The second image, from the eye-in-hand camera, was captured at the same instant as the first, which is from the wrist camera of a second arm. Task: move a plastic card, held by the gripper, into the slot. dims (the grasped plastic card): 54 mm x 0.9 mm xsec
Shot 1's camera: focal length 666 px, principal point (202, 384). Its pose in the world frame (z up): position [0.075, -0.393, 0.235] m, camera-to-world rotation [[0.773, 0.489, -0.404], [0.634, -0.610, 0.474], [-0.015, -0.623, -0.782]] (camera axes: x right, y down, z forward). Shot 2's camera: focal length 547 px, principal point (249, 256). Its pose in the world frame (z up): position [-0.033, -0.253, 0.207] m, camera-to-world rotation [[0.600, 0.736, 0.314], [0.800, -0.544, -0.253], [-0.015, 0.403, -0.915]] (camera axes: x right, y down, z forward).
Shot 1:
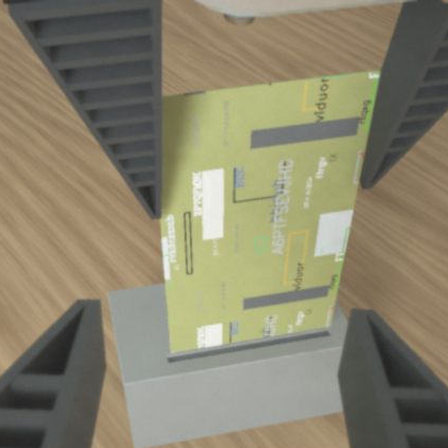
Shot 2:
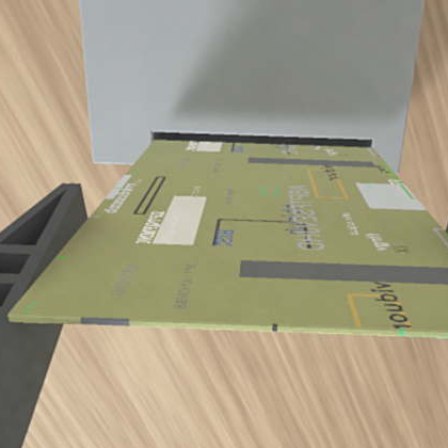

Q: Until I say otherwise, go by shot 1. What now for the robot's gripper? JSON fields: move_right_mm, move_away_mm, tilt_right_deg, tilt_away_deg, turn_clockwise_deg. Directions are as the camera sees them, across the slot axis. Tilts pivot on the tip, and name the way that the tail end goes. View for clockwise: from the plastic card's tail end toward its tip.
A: {"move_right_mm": -0.3, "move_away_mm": 0.4, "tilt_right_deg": 0, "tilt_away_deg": 0, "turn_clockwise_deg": 0}
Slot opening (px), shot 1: (250, 345)
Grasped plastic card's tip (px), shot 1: (251, 338)
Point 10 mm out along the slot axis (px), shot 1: (251, 324)
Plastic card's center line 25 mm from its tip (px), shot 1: (255, 282)
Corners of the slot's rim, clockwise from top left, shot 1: (167, 356), (328, 329), (330, 334), (168, 361)
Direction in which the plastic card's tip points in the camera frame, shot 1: [0.01, 0.62, 0.78]
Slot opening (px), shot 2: (262, 140)
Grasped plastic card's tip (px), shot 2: (263, 145)
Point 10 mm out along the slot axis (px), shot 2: (262, 149)
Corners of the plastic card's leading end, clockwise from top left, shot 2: (159, 140), (367, 147), (367, 151), (159, 143)
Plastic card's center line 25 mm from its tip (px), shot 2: (264, 172)
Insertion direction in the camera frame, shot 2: [0.02, -0.40, 0.92]
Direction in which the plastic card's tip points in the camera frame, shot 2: [0.02, -0.40, 0.92]
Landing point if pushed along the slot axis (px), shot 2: (263, 142)
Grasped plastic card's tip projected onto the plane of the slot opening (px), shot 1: (251, 346)
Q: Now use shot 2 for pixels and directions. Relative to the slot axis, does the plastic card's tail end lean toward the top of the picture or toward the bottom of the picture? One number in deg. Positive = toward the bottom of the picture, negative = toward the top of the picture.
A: 0
